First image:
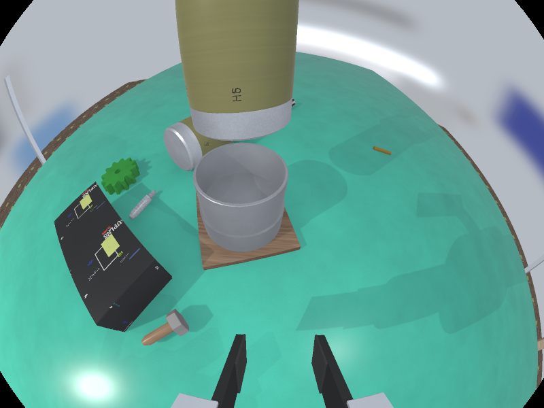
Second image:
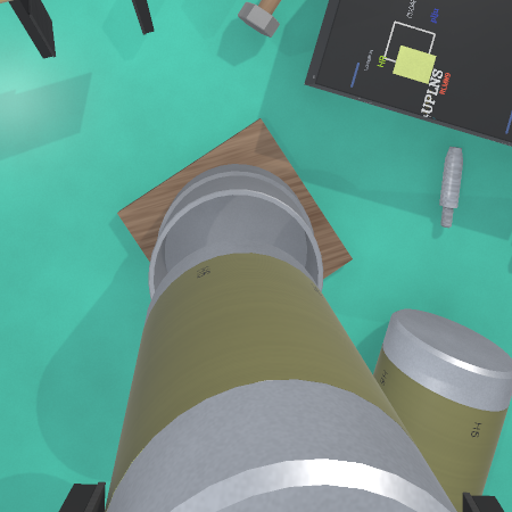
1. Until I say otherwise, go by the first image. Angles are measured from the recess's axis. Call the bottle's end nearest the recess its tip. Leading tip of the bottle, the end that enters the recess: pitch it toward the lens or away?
Away
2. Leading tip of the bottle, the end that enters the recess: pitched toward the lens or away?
Toward the lens
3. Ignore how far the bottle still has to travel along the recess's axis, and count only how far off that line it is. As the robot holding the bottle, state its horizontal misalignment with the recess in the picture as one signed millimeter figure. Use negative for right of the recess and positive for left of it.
-1.4 mm
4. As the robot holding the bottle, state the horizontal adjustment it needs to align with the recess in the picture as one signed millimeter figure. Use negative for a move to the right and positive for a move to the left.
+1.4 mm
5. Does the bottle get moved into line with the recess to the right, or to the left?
left
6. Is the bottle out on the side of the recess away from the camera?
Yes
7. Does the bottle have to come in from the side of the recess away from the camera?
Yes
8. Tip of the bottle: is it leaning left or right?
Right.
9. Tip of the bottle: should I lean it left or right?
Left.
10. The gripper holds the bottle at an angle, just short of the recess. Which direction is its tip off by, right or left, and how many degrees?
Right, 4 degrees
